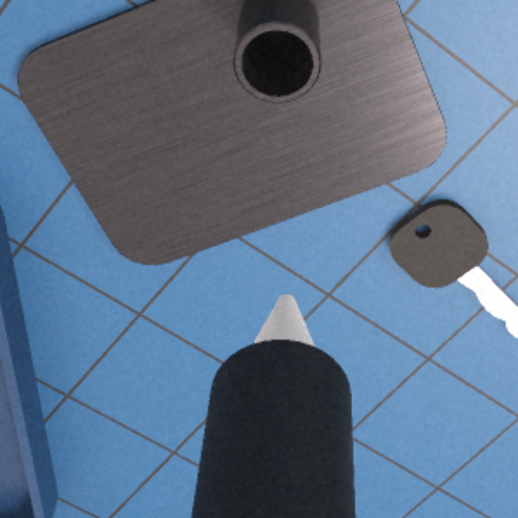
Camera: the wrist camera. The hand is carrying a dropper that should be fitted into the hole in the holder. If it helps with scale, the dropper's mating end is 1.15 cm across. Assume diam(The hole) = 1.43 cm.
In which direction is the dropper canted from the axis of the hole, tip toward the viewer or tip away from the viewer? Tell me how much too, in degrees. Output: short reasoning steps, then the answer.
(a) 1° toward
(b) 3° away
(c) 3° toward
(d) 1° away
If it were straight, the dropper would be seen about 37° from end-on
It's seen about 34° from end-on
Its tail end leans 37 - 34 = 3° toward the viewer, so its tip points away from the viewer
Answer: b
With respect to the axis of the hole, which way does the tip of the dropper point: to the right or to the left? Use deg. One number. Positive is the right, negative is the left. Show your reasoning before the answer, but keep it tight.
Tip at (286, 301)
30 mm back along its center line: (277, 459)
If it were straight, that would be at (284, 468)
The difference has a component of 7.0 px to the left
At about 9.36 px/mm, that's 7.0 / 9.36 = 0.7 mm
Its tail end leans asin(0.7 / 30) = 1° that way, so its tip points to the right
Answer: 1
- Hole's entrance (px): (277, 63)
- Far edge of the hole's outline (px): (276, 96)
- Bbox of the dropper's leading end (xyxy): [278, 294, 295, 308]
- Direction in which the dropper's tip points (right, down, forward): [-0.02, -0.46, 0.89]
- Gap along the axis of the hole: 78.1 mm
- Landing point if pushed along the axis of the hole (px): (290, 65)
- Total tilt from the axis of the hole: 3°
